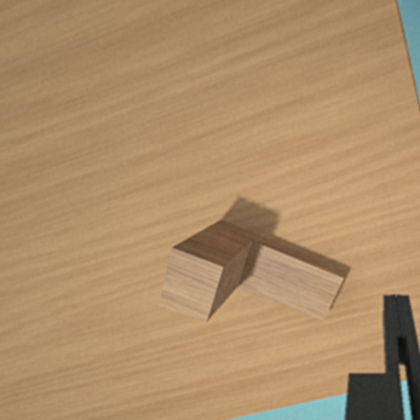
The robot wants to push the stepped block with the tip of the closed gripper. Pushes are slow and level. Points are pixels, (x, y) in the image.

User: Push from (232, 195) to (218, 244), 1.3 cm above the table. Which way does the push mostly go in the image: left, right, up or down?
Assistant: down

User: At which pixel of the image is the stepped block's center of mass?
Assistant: (244, 271)

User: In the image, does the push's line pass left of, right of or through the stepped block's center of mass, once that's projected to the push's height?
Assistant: Left of it

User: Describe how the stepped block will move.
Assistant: It slides, and turns counterclockwise by about 30° (seen from above).
